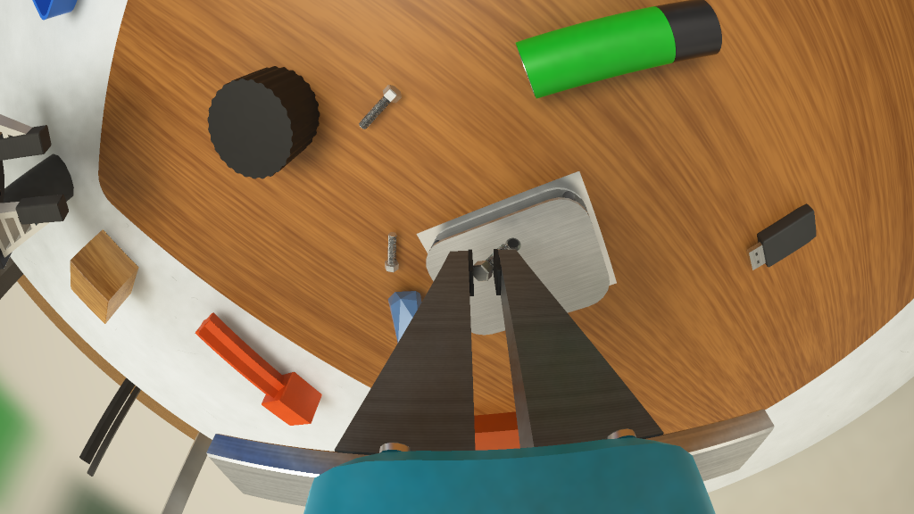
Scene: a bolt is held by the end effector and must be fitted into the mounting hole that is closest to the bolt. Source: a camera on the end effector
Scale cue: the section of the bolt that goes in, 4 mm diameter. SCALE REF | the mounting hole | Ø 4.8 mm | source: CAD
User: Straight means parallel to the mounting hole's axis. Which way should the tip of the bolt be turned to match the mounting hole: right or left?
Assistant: Left

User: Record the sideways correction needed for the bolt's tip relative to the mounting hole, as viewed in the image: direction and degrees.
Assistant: Left, 21°

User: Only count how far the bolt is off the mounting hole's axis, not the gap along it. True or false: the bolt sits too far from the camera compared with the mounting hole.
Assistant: False

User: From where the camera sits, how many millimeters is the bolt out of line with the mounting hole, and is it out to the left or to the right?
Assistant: 3 mm, to the left
